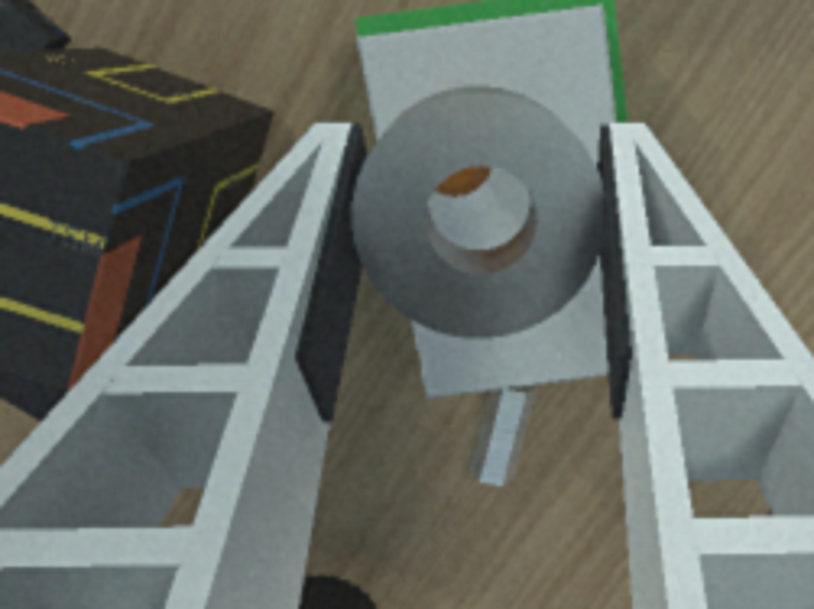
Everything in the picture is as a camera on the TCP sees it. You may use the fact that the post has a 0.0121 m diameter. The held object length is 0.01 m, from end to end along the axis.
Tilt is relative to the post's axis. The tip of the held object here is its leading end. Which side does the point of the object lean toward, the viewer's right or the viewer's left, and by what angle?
The viewer's left, 5.7°

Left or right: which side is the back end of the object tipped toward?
Right

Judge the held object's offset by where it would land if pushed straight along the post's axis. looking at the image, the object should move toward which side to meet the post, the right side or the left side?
the left side

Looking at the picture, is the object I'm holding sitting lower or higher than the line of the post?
lower

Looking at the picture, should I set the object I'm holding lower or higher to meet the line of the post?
higher

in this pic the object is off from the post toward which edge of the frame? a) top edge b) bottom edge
b
